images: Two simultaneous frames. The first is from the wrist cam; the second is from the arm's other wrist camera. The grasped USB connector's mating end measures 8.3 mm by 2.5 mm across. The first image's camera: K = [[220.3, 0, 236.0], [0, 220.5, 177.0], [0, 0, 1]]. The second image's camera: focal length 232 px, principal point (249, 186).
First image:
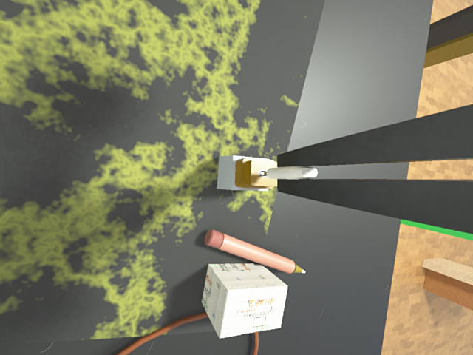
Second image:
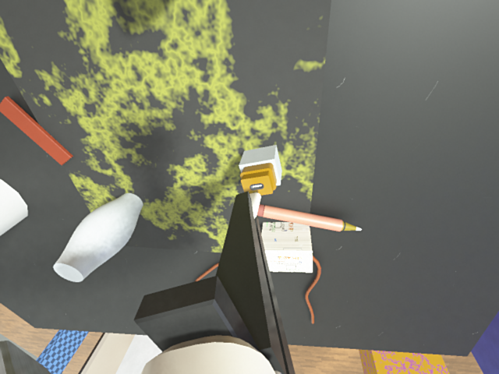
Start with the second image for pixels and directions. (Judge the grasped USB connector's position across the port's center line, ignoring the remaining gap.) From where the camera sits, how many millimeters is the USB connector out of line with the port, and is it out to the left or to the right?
1.7 mm, to the left
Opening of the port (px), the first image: (266, 173)
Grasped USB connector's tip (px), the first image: (269, 173)
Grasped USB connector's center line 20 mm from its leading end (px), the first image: (290, 172)
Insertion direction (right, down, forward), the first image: [-0.43, 0.00, 0.90]
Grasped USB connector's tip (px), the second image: (252, 191)
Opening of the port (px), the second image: (256, 186)
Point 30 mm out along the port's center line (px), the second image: (250, 210)
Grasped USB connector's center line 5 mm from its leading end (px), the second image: (251, 195)
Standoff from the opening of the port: 6.6 mm
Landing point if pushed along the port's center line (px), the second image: (254, 187)
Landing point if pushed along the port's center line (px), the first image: (263, 173)
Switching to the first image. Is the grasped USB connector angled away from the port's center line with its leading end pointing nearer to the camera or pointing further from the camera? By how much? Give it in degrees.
1° further
